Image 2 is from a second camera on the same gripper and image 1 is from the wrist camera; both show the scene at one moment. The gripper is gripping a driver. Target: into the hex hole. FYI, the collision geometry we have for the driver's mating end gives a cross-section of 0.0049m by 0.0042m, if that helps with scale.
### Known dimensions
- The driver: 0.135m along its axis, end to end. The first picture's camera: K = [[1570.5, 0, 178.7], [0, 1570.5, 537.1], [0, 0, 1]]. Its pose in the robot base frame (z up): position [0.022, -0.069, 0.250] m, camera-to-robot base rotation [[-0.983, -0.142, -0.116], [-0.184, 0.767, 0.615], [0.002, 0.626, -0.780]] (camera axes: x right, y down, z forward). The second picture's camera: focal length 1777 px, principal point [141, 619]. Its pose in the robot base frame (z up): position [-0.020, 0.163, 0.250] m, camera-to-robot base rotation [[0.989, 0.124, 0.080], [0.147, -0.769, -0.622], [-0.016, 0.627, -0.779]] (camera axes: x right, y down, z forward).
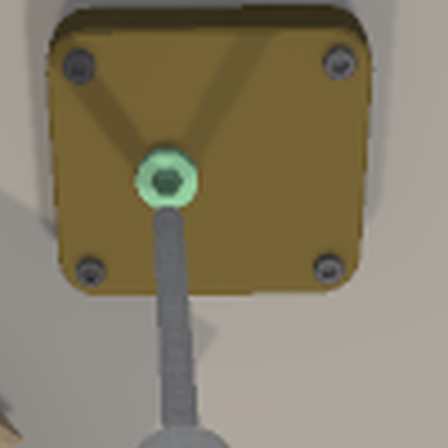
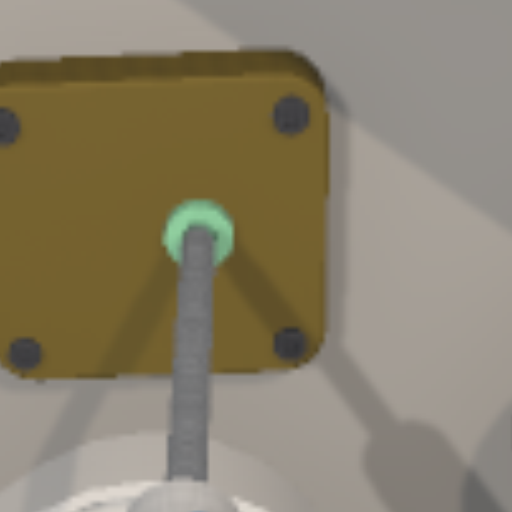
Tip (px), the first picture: [167, 217]
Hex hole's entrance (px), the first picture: [166, 182]
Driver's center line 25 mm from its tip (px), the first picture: [172, 294]
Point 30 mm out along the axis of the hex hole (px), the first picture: [166, 272]
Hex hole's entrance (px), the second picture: [199, 238]
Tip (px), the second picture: [198, 240]
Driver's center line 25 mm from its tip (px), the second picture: [193, 330]
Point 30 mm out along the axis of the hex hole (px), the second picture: [201, 343]
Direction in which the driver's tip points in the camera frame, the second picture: [0.05, -0.63, 0.78]
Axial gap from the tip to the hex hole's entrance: 0.66 cm
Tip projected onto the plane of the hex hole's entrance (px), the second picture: [197, 219]
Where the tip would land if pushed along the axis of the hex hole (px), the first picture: [167, 198]
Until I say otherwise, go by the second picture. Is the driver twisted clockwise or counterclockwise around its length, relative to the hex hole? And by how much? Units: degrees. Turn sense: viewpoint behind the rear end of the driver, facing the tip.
Hard to tell from this view: probably between 31° clockwise and 8° counterclockwise. I'd look again from closer, or from another side.
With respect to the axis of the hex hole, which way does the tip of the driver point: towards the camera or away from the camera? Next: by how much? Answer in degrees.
0°
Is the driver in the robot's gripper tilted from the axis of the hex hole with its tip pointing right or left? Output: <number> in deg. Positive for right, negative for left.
2
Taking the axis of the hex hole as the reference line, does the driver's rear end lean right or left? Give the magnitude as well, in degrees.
Left, 2°
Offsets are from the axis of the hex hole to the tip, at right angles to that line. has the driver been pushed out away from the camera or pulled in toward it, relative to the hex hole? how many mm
pulled in toward the camera, 3.0 mm
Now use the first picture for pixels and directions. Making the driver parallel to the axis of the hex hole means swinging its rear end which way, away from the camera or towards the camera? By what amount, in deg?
0°
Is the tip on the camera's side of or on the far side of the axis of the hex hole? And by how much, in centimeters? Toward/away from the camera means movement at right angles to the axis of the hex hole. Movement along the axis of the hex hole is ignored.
Far side, 0.30 cm
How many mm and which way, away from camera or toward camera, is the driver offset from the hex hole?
3.0 mm away from the camera.
